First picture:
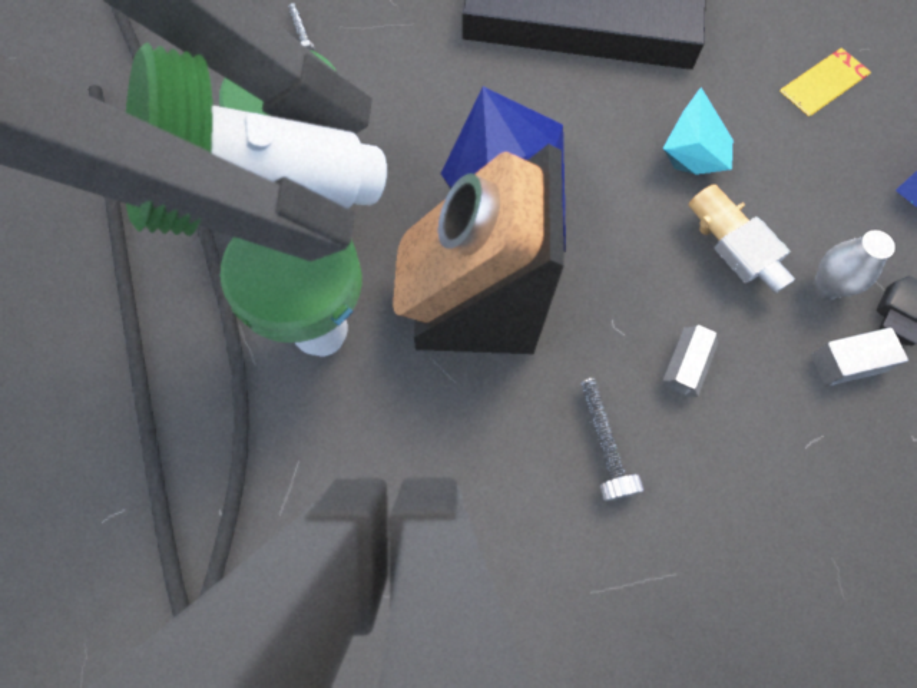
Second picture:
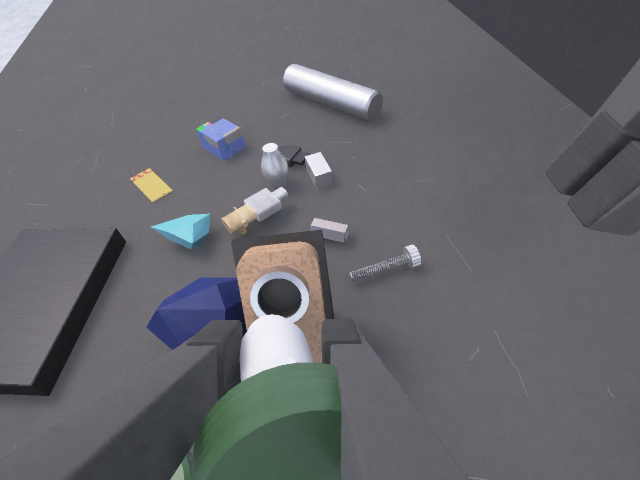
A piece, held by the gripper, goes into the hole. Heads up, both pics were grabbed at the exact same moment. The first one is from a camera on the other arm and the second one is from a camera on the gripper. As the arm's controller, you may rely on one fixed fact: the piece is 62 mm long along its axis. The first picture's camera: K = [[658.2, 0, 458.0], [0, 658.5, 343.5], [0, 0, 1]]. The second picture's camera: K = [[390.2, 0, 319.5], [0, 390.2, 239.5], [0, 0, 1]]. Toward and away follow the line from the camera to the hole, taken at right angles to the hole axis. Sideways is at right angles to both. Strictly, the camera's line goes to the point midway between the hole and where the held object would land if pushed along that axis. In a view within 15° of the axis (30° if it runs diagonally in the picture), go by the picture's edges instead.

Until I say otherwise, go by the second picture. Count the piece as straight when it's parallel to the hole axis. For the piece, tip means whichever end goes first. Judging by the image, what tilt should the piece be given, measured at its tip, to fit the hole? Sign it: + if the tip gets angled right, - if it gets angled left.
13°

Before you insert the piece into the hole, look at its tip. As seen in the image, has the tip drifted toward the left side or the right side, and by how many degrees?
The left side, 13 degrees

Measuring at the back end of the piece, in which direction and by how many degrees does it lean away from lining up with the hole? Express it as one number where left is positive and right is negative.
-13°
